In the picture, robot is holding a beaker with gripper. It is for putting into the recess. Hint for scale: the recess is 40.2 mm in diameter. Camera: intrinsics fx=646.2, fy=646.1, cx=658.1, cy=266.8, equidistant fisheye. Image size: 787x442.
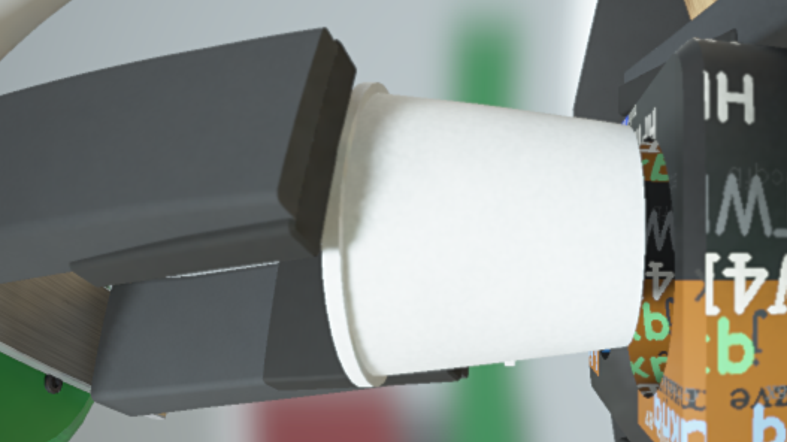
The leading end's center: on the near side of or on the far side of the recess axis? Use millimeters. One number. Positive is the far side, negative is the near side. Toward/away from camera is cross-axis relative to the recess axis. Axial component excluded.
-6.7

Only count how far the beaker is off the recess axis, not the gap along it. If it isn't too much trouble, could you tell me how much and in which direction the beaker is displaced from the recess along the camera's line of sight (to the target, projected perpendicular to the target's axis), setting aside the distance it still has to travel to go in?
6.7 mm toward the camera

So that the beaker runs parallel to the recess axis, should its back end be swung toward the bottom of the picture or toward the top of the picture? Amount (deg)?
0°
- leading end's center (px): [623, 235]
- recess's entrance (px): [643, 267]
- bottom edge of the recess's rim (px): [642, 395]
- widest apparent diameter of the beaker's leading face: 219 px
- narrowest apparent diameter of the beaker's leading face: 36 px
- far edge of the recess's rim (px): [622, 264]
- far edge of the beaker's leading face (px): [608, 238]
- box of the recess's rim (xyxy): [622, 136, 674, 398]
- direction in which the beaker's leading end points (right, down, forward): [0.98, 0.00, 0.22]
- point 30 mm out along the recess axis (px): [446, 266]
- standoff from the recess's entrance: 4.3 mm
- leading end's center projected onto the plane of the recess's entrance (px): [652, 236]
